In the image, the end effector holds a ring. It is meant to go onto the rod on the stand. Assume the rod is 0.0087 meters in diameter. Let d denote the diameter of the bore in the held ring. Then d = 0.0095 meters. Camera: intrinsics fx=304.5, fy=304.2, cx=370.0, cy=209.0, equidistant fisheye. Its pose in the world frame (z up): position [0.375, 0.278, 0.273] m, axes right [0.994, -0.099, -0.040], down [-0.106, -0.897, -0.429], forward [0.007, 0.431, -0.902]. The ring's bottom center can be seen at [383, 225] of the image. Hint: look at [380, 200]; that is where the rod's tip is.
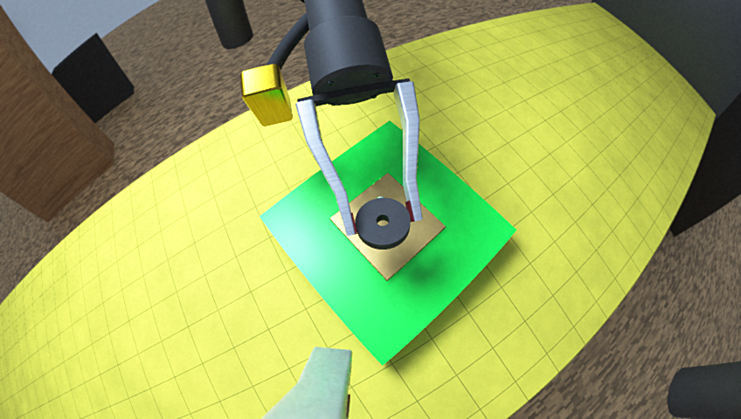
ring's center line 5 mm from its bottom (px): [382, 222]
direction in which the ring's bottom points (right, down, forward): [0.07, 0.55, 0.83]
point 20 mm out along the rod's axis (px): [380, 188]
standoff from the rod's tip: 27 mm
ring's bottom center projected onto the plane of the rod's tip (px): [383, 238]

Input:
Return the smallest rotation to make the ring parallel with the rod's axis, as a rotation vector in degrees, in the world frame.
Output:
[8, 1, 0]

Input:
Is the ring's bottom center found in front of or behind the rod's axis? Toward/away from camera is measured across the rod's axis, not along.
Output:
in front

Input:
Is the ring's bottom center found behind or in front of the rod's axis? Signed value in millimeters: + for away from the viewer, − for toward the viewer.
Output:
-36

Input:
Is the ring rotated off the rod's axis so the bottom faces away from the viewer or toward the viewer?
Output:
toward

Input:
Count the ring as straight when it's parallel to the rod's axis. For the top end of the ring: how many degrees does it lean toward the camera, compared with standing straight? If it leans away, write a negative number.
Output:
-8°

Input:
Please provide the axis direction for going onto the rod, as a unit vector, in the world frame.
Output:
[0.00, 0.00, -1.00]
